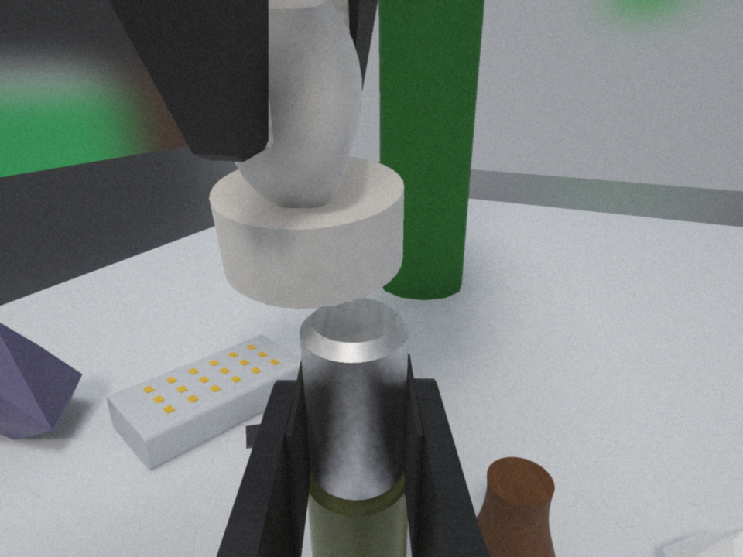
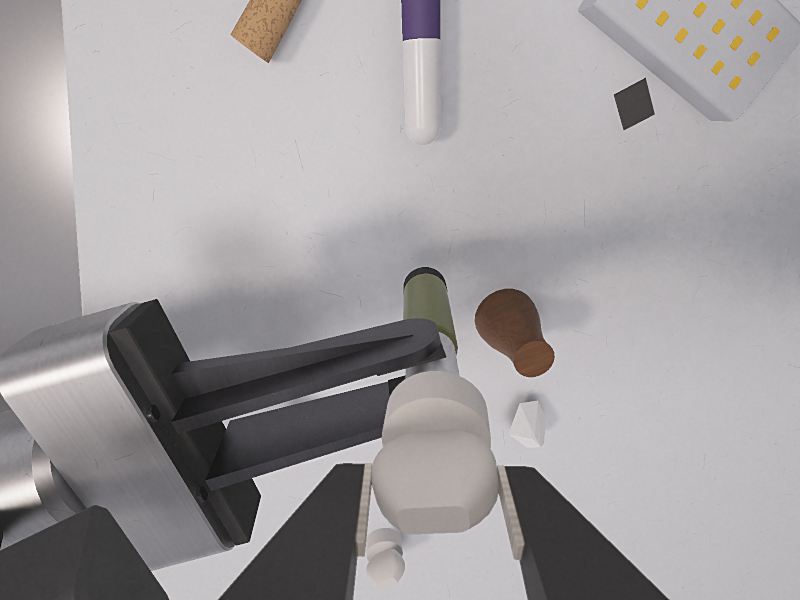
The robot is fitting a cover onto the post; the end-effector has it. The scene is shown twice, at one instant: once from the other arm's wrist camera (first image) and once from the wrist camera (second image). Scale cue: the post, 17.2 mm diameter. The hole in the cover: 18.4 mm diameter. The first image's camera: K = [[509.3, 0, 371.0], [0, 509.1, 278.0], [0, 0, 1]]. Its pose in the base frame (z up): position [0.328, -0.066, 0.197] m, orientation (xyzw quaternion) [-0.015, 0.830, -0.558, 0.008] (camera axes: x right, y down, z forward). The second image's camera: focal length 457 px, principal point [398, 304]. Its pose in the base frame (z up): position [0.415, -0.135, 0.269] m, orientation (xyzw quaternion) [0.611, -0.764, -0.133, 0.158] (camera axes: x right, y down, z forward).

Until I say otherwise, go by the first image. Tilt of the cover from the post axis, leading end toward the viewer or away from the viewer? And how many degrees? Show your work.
If it were straight, the cover would be seen about 64° from end-on
It's seen about 60° from end-on
Its tail end leans 64 - 60 = 4° toward the viewer, so its leading end points away from the viewer
So: away, 4 degrees

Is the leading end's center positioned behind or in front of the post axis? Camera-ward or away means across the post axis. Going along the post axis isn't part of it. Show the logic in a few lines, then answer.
The first image: leading end at [314, 258], post at [353, 318]
The second image: leading end at [436, 412], post at [435, 407]
Let g be the gap along the axis, d the offset away from the first image's camera, and s the offset to the right in the first image
s ≈ -5.6 mm
In the first image it looks 9.1 mm out along the axis: 0.84 g + 0.54 d + 0.02 s = 9.1
In the second image it looks 0.4 mm across the axis (right is positive): 0.98 d + 0.22 s = 0.4
Solving: g = 9.9 mm, d = 1.7 mm
So: behind

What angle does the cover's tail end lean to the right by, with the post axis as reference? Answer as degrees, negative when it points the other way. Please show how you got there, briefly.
Leading end at [314, 258]
30 mm back along its center line: [295, 37]
If it were straight, that would be at [300, 35]
The difference has a component of 4.7 px to the left
At about 8.43 px/mm, that's 4.7 / 8.43 = 0.6 mm
Its tail end leans asin(0.6 / 30) = 1° that way, so its leading end points to the right
So: -1
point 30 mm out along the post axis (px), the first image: [349, 121]
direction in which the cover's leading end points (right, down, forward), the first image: [0.02, 0.84, 0.54]
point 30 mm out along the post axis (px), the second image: [441, 488]
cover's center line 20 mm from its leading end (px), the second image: [434, 469]
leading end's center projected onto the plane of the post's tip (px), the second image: [434, 390]
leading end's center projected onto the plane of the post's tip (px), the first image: [318, 314]
